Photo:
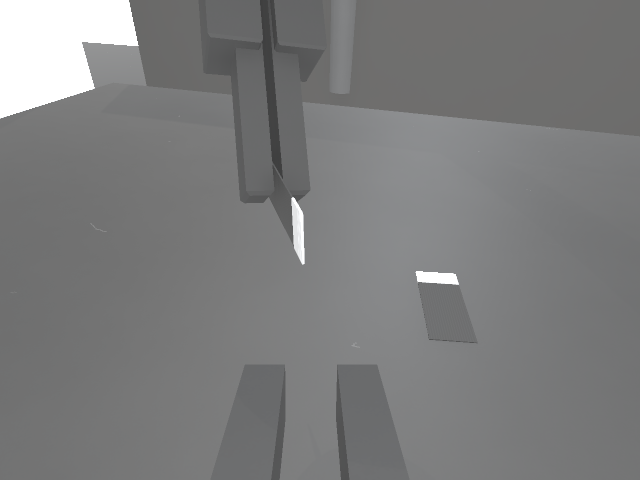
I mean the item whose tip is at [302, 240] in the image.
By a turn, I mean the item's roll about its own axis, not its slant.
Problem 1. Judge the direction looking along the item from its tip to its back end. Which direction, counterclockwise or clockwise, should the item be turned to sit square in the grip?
Clockwise
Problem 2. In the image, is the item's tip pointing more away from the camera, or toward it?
Toward
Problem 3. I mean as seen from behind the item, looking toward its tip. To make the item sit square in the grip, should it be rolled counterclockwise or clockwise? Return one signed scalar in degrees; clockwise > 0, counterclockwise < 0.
-10.1
